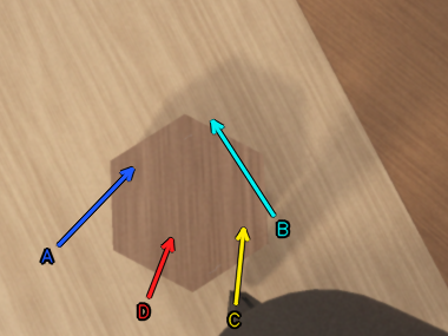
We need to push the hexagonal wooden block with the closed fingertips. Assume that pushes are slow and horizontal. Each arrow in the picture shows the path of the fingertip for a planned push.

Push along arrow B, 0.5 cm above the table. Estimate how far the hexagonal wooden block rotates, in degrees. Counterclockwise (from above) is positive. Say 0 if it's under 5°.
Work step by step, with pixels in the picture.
The push goes from (273, 215) to (212, 121).
In the picture, it goes mostly up.
The center of mass is at (186, 202).
The push's line passes right of the center of mass.
Pushing up, right of the center of mass, turns it counterclockwise.
Answer: 25
